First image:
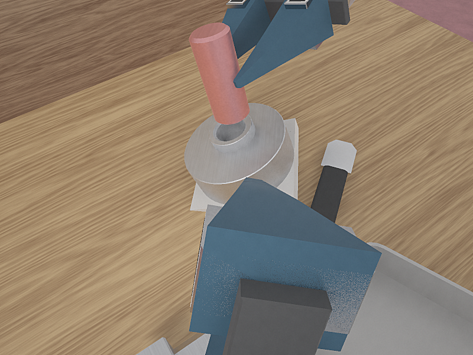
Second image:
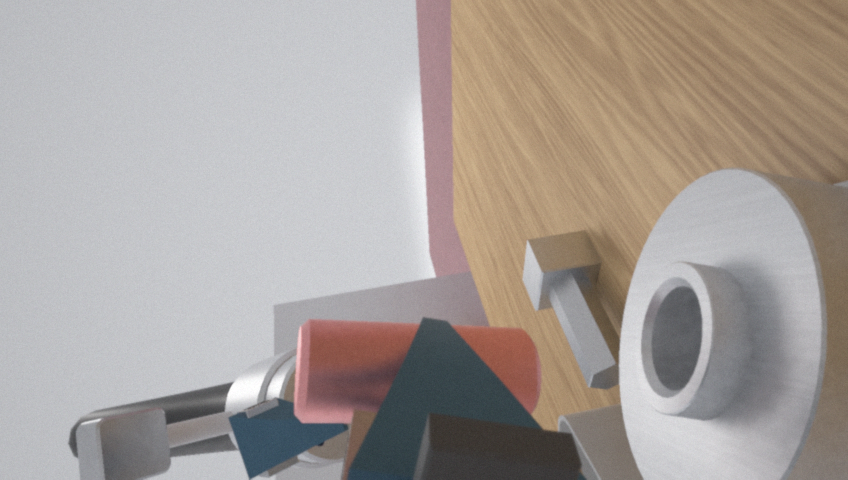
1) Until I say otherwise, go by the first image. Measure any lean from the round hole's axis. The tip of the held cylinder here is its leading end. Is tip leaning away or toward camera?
toward

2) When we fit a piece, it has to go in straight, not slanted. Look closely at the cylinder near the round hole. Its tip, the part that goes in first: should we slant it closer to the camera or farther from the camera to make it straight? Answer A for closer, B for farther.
B

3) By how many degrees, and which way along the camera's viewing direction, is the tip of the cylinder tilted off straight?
5.1° toward the camera

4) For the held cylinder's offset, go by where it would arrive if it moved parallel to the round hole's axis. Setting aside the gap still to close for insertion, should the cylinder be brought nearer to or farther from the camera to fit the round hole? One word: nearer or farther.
farther

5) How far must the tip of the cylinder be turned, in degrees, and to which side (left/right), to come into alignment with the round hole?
9.0 degrees, right

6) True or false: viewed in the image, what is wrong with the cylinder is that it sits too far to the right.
True

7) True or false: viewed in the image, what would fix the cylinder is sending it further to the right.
False

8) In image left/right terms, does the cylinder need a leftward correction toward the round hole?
Yes
